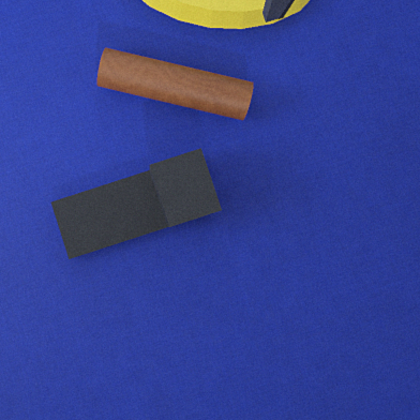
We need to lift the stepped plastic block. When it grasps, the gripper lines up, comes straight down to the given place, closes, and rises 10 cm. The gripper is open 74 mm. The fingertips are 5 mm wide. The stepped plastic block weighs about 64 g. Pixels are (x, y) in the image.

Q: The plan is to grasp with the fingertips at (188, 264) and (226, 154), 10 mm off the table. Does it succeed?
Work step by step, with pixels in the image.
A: Way in: clear.
The fingers overlap it by 28 mm from their tips.
They meet a corner or a slope.
That's too steep for friction to hold.
Answer: No.
